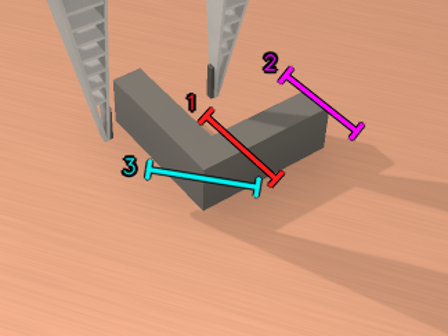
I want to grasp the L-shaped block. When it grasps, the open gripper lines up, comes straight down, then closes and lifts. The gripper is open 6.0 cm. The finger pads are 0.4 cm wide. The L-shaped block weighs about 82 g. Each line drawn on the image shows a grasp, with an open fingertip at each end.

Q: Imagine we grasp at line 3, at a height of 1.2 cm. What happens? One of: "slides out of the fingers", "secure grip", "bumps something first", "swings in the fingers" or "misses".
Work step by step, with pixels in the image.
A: Open fingertips: [148, 169] and [257, 187]
Way in: clear.
The fingers overlap it by 1.9 cm from their tips.
They meet a corner or a slope.
That's too steep for friction to hold.
Answer: slides out of the fingers
